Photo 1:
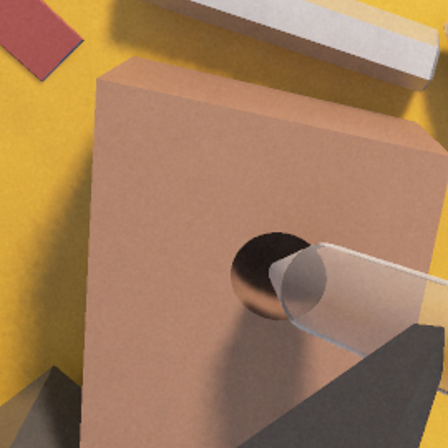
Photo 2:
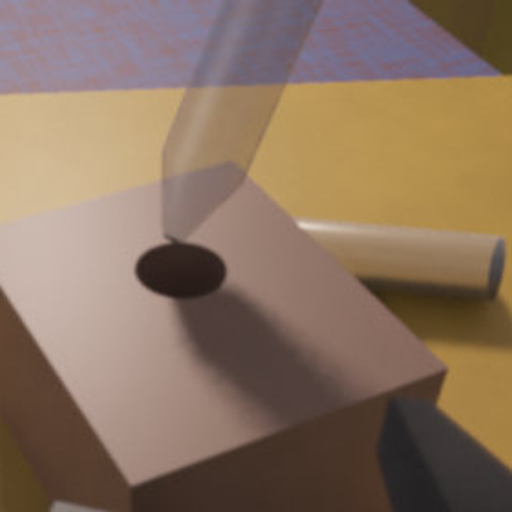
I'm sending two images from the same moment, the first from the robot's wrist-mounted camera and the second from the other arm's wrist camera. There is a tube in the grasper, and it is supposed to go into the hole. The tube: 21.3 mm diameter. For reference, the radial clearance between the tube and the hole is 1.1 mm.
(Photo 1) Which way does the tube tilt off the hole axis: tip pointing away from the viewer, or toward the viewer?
away

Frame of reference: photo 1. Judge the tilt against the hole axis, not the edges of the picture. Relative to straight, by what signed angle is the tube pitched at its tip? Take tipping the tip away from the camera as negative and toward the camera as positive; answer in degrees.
-4°

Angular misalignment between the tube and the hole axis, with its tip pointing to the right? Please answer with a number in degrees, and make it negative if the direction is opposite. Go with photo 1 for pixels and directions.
-30

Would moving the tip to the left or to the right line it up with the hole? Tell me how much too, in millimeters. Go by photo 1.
0.2 mm right

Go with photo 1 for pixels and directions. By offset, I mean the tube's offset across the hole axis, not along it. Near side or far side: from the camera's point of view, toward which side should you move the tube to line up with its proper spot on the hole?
Far side

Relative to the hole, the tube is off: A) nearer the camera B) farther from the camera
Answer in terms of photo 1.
A
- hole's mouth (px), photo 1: (279, 277)
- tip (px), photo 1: (278, 272)
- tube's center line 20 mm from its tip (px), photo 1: (324, 289)
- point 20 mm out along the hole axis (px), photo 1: (280, 304)
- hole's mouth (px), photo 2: (180, 269)
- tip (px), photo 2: (172, 239)
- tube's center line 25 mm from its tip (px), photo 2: (212, 143)
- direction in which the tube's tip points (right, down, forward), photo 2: [-0.36, 0.84, 0.40]
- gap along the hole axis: 7.3 mm
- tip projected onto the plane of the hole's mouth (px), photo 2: (170, 262)
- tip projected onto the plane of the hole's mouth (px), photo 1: (277, 263)

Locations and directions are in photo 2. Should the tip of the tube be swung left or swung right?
It should be swung right.

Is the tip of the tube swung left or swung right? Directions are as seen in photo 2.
It's swung left.
